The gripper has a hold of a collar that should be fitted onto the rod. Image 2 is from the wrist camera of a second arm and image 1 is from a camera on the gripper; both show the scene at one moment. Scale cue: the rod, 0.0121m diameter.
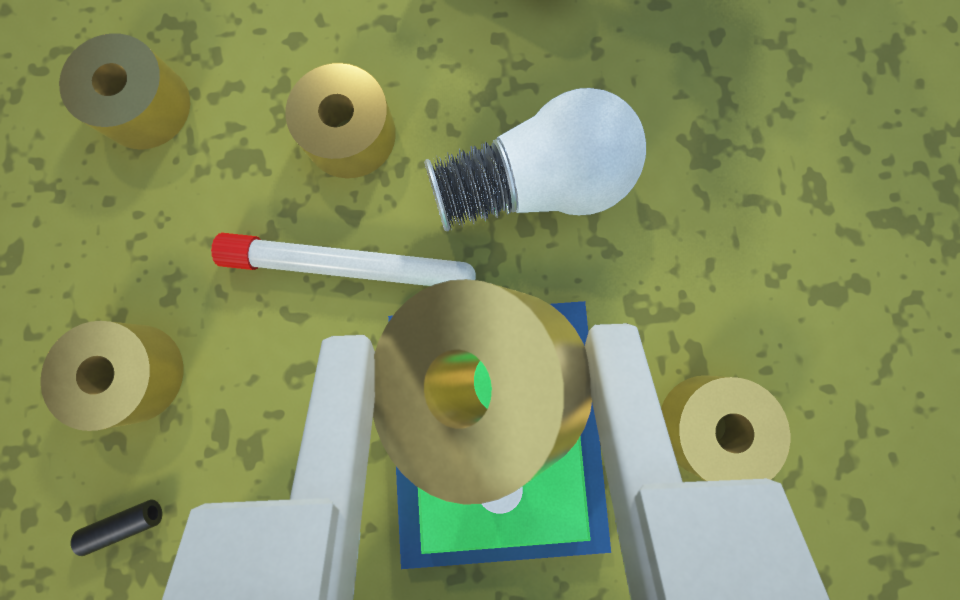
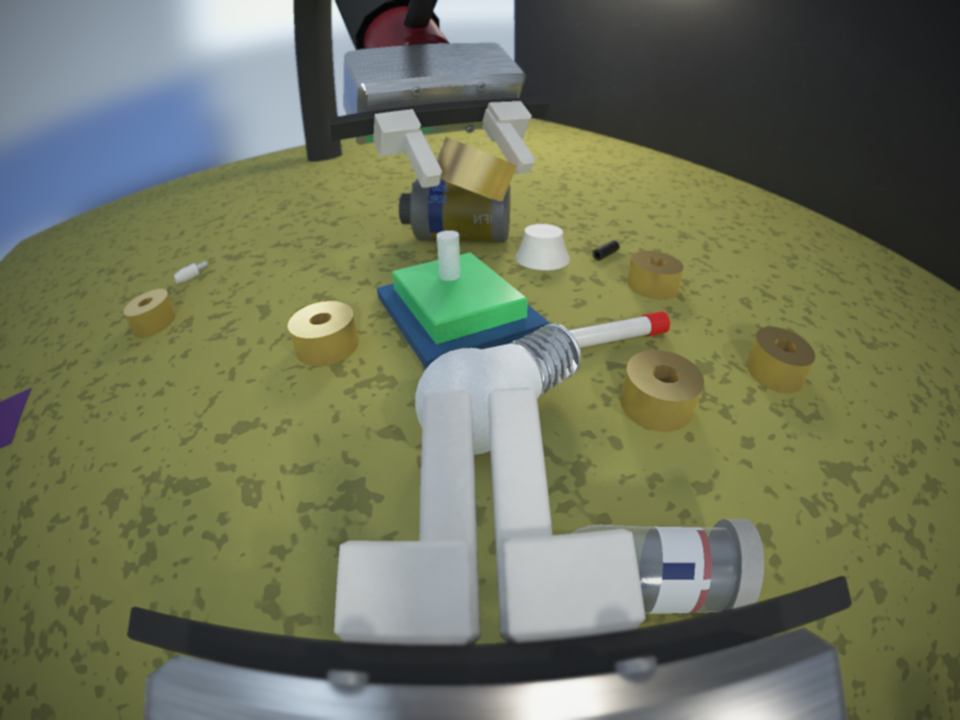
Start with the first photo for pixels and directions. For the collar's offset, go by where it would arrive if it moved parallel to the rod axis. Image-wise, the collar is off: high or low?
High
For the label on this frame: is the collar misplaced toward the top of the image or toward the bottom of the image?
Top
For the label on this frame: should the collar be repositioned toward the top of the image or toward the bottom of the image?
Bottom
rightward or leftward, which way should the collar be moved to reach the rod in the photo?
rightward
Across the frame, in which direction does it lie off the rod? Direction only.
left
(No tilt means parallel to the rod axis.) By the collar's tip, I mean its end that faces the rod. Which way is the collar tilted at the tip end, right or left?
Right
